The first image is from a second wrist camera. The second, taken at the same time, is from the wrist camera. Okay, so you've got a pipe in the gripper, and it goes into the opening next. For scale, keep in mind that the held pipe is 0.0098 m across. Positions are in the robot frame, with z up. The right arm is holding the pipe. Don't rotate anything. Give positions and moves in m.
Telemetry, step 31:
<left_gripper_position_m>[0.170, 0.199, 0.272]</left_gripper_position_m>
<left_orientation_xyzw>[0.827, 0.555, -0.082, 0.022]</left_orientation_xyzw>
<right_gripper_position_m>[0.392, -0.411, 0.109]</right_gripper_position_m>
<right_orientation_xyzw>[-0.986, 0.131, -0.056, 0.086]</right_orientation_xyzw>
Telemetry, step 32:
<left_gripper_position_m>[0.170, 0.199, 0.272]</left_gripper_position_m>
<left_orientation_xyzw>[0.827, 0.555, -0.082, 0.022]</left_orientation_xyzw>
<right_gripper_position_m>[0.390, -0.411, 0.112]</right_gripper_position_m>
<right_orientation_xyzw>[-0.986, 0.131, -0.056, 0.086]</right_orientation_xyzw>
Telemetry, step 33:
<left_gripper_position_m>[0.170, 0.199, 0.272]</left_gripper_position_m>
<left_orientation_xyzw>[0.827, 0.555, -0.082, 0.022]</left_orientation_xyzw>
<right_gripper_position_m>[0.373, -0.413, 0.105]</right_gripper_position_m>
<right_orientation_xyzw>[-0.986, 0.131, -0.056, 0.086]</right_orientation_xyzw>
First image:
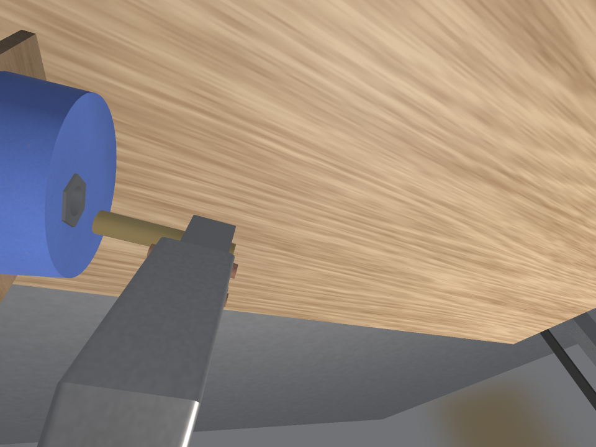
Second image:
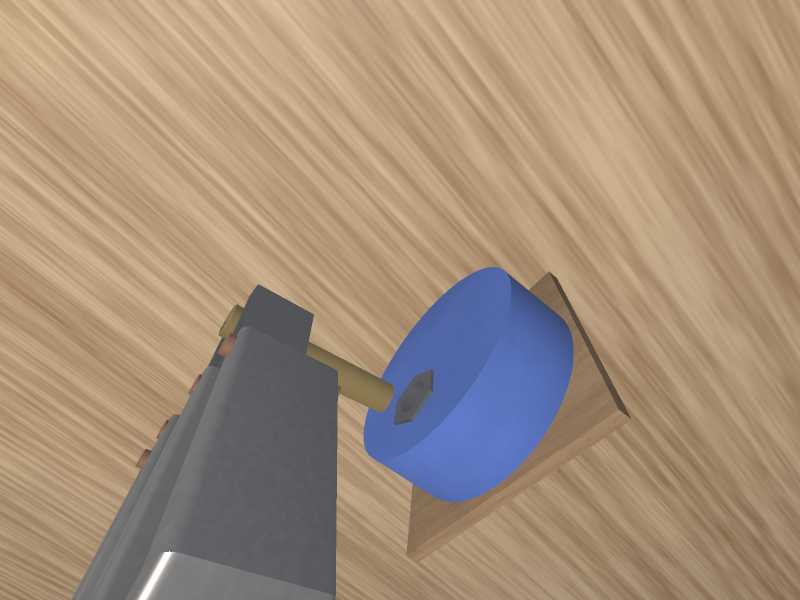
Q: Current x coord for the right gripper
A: 0.373
